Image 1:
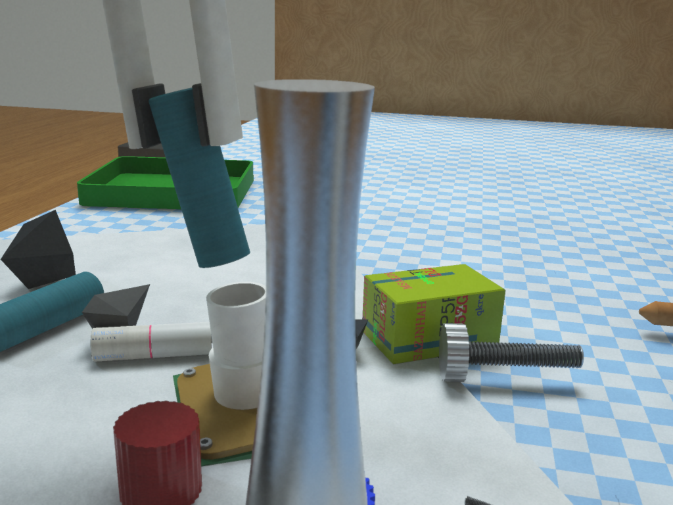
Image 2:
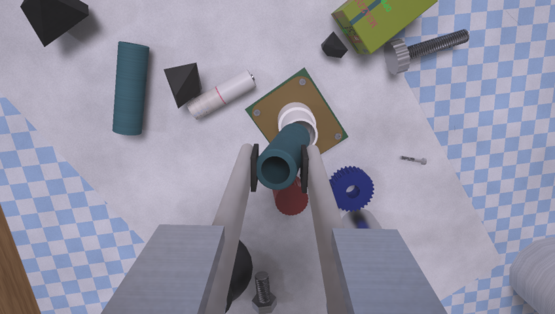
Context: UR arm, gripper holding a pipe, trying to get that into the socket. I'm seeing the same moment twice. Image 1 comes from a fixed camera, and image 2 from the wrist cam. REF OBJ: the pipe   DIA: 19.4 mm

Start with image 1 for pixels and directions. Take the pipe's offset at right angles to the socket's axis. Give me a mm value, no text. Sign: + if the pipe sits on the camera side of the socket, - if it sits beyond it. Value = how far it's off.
-4

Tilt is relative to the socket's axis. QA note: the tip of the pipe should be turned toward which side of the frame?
Left

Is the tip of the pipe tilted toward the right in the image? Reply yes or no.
yes

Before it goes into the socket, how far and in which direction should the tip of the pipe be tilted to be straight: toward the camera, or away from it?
9° away from the camera

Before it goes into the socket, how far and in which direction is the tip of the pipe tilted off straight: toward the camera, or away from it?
9° toward the camera
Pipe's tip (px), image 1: [224, 259]
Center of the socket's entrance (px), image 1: [237, 294]
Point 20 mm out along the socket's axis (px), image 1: [231, 243]
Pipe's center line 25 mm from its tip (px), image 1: [205, 192]
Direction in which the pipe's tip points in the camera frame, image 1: [0.24, 0.94, 0.23]
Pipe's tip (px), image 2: [294, 138]
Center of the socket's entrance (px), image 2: [300, 135]
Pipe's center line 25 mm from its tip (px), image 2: [288, 149]
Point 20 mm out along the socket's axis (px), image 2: [303, 145]
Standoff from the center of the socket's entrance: 13 mm
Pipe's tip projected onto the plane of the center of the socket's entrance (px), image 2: [293, 132]
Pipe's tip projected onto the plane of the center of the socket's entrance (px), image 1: [228, 291]
